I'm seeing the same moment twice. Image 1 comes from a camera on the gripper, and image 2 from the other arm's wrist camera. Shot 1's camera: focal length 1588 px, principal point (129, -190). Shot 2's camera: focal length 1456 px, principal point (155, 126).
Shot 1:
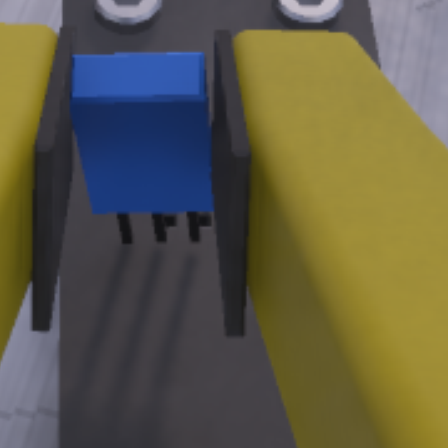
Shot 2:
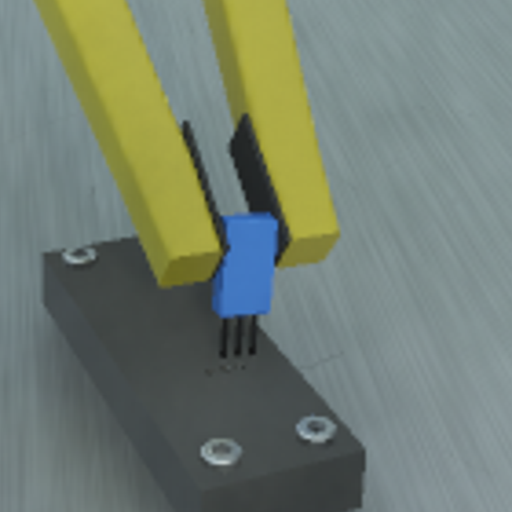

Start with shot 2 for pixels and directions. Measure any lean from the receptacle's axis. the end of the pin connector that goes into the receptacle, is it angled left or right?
left

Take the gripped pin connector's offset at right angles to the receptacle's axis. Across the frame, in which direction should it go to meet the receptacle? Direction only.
left

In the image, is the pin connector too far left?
No

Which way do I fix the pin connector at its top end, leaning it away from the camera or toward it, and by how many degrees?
Toward the camera, 10°

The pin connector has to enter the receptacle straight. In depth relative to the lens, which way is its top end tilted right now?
Away from the lens

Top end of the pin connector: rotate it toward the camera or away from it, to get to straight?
Toward

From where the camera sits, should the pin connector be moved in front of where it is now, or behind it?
in front

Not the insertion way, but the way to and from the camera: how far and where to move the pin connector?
3.1 mm closer to the camera

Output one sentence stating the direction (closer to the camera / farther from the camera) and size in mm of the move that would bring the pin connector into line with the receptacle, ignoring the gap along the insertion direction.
Move it 3.1 mm closer to the camera.
